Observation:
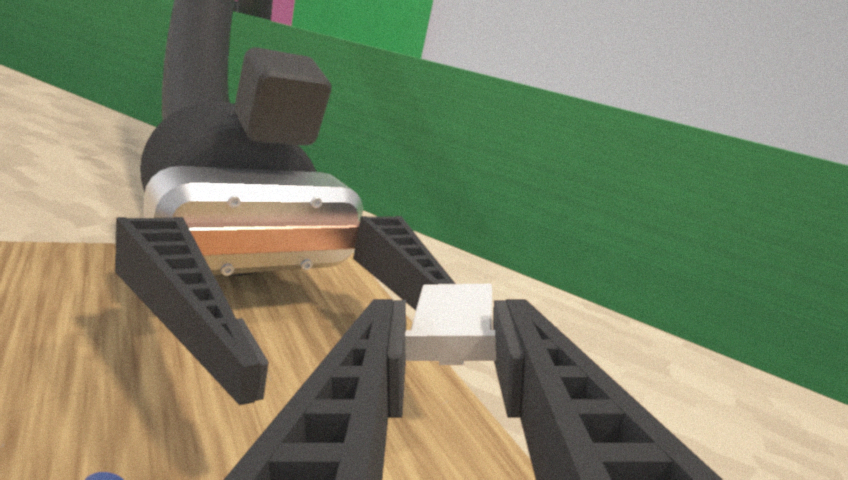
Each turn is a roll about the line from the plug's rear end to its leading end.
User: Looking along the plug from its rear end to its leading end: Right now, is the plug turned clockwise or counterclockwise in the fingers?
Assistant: counterclockwise
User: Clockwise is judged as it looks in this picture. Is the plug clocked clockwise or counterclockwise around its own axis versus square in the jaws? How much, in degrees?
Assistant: counterclockwise, 4°
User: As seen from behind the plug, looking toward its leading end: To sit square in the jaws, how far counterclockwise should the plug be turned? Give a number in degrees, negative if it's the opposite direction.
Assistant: -4
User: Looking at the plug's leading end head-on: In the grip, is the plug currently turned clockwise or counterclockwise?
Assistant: clockwise
